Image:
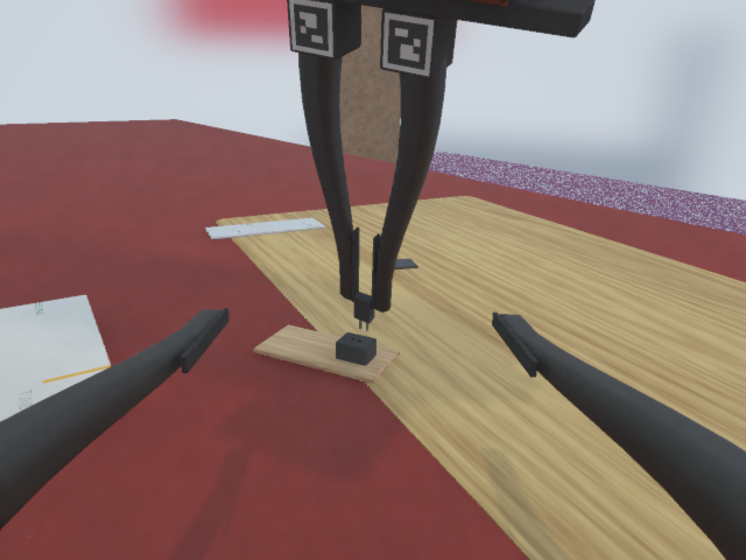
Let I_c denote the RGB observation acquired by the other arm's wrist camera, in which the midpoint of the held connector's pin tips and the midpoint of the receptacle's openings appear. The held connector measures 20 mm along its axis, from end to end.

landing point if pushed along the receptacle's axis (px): [364, 335]
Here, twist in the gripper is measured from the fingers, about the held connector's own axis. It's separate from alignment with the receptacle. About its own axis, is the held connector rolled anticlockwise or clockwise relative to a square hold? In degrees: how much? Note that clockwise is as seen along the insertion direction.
Can't tell exactly from this view: probably between 44 deg clockwise and 11 deg anticlockwise. A closer look or another angle would help.
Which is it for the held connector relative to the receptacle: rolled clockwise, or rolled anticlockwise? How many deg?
Can't tell exactly from this view: probably between 18 deg clockwise and 36 deg anticlockwise. I'd look again from closer, or from another side.
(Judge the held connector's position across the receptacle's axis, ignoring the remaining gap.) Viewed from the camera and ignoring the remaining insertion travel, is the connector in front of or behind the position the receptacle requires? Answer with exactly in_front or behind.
behind
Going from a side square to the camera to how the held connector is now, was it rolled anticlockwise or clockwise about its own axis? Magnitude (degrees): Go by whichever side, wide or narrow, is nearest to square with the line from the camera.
Unclear from this view: somewhere between 57 deg clockwise and 2 deg clockwise. A closer look or another angle would help.
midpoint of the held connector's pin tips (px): [364, 329]
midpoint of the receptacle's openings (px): [356, 340]
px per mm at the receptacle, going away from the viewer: 1.0
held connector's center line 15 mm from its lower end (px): [364, 305]
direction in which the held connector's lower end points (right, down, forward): [-0.01, 0.76, 0.65]
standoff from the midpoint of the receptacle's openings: 2.8 mm
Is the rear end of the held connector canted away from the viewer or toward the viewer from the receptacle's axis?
toward
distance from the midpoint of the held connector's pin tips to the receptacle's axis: 6.0 mm
